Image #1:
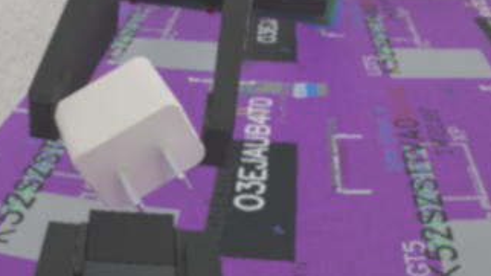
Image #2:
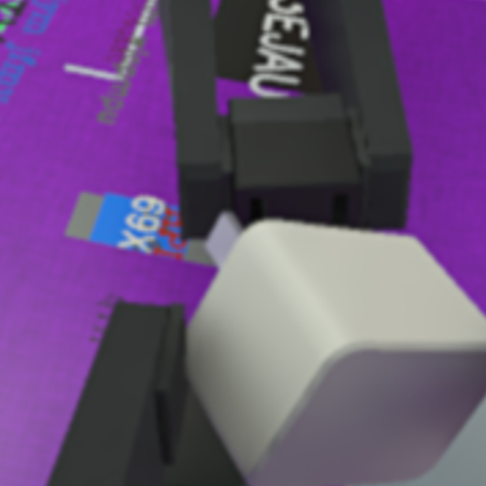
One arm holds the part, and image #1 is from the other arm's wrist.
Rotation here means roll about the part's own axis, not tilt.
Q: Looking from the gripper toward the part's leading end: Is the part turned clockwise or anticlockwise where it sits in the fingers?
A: clockwise

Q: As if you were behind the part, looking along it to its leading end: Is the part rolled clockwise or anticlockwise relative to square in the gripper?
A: clockwise

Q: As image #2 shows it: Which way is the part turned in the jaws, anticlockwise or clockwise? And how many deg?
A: clockwise, 29°
